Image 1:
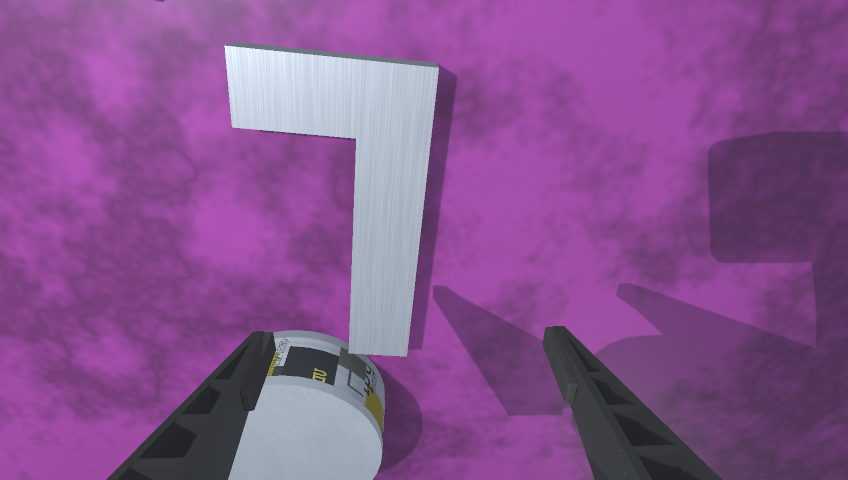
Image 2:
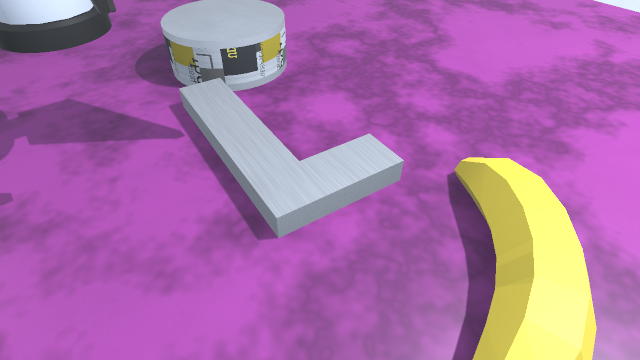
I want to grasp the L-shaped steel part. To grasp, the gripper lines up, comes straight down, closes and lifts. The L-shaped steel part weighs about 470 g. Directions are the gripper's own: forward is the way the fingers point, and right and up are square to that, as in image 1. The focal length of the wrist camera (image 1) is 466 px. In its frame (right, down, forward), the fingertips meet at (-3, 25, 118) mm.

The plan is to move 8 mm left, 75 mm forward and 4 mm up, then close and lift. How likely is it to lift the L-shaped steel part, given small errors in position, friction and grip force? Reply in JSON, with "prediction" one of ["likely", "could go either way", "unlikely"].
{"prediction": "could go either way"}
